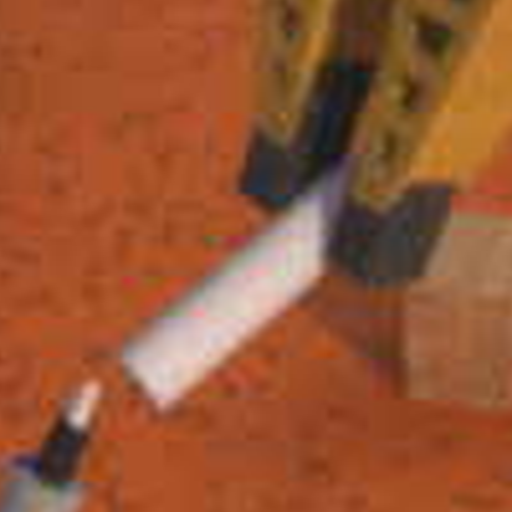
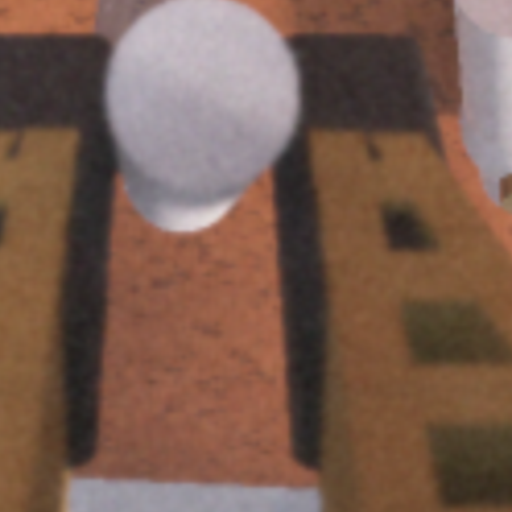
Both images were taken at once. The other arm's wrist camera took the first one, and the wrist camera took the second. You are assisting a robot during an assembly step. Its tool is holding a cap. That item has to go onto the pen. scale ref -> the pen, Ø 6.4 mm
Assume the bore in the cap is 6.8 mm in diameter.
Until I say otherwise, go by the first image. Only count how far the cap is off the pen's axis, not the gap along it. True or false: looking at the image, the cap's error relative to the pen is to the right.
True
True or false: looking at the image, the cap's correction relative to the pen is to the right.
False
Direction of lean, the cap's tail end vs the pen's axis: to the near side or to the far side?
Far side
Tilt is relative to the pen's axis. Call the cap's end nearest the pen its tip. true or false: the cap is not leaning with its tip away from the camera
true
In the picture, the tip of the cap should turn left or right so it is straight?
right
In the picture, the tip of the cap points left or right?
left
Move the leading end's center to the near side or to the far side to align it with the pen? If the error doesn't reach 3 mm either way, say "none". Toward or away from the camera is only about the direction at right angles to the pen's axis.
none
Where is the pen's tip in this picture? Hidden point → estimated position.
(93, 384)
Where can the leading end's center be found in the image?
(138, 383)
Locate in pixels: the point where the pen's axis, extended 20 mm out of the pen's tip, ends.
(148, 265)
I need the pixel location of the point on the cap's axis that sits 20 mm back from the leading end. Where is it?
(241, 294)
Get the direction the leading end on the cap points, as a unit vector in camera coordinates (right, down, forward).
[-0.76, 0.64, -0.10]
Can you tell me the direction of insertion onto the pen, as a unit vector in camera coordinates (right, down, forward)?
[-0.39, 0.88, 0.29]
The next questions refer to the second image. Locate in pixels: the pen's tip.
(134, 187)
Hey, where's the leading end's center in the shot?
(181, 169)
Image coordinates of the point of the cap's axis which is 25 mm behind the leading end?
(188, 143)
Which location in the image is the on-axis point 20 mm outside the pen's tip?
(124, 319)
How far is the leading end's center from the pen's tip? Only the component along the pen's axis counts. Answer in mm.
3.3 mm
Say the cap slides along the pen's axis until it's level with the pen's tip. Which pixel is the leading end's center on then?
(181, 150)
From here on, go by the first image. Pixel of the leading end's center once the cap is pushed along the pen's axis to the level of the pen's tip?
(128, 402)
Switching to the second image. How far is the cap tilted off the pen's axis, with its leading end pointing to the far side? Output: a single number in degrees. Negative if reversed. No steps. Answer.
+34
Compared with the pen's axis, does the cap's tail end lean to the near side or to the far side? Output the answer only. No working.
Near side
